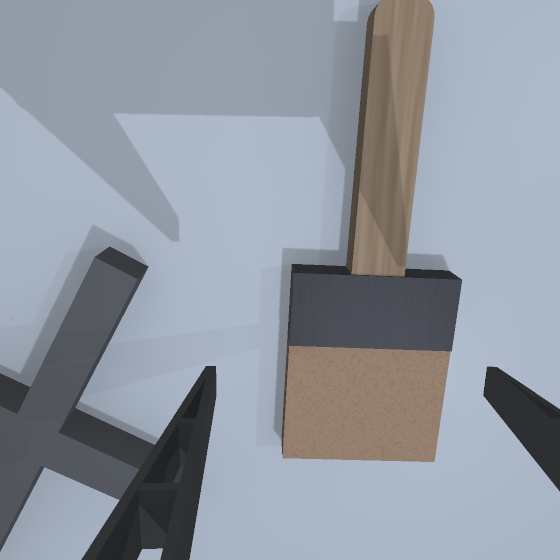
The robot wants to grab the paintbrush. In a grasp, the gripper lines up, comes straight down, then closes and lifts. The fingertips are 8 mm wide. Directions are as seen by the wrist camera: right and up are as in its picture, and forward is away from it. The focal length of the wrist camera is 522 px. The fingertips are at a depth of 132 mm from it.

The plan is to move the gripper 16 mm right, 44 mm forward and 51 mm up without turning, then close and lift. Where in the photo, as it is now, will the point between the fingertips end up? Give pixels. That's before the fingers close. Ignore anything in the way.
(379, 204)

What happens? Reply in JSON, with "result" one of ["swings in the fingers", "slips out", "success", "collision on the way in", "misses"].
{"result": "success"}

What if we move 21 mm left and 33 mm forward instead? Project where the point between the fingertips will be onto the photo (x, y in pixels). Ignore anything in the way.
(269, 360)
